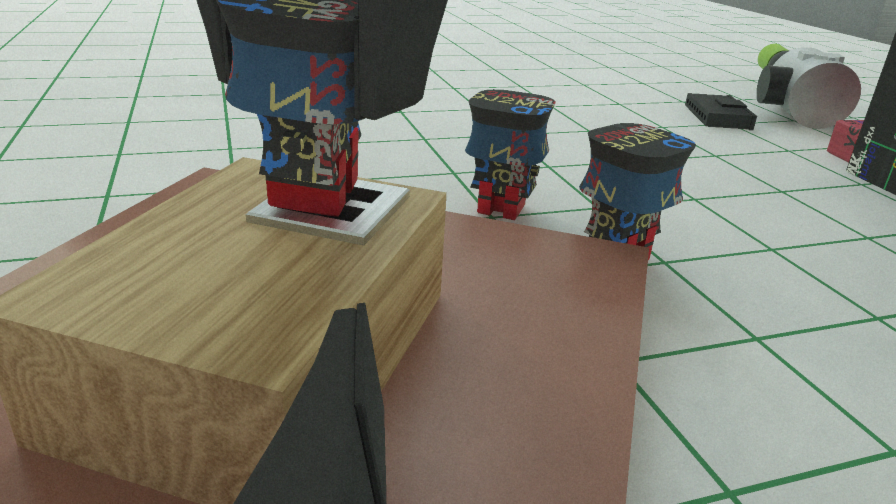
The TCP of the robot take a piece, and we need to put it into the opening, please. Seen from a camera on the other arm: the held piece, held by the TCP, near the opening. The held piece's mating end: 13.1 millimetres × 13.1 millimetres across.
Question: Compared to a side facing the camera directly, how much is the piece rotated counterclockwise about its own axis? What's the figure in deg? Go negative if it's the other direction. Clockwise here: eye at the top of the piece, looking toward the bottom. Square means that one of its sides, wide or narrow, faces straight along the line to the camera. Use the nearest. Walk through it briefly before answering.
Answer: Across its bottom, its midline runs from [282, 188] to [347, 199]
Square to the camera, that would run from [280, 194] to [348, 193]
So it's rolled about 18° clockwise
Answer: -18
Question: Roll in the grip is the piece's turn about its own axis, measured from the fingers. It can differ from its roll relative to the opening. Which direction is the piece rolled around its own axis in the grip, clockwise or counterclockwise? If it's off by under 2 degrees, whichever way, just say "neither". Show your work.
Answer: Across its bottom, its midline runs from [282, 188] to [347, 199]
Square in the fingers, that would run from [288, 182] to [341, 205]
So it's rolled about 23° counterclockwise
Answer: counterclockwise
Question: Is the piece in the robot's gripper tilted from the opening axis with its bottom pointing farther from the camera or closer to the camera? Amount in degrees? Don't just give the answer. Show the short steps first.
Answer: If it were straight, the piece would be seen about 67° from end-on
It's seen about 58° from end-on
Its top leans 67 - 58 = 9° closer to the camera, so its bottom points farther from the camera
Answer: 9 degrees farther
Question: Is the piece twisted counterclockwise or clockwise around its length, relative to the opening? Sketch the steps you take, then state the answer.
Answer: Across its bottom, its midline runs from [282, 188] to [347, 199]
Matched to the opening, that would run from [284, 186] to [345, 201]
So it's rolled about 10° counterclockwise
Answer: counterclockwise
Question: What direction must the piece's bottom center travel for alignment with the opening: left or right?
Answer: right
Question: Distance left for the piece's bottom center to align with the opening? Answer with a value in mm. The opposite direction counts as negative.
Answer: -3.2
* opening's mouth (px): [332, 199]
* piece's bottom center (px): [314, 193]
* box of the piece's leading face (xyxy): [273, 172, 353, 216]
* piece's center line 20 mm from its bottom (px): [311, 92]
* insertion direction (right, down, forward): [-0.06, 0.88, 0.47]
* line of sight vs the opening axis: 66 degrees
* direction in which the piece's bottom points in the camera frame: [-0.09, 0.80, 0.59]
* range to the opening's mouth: 12.9 cm
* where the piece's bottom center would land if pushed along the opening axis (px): [314, 200]
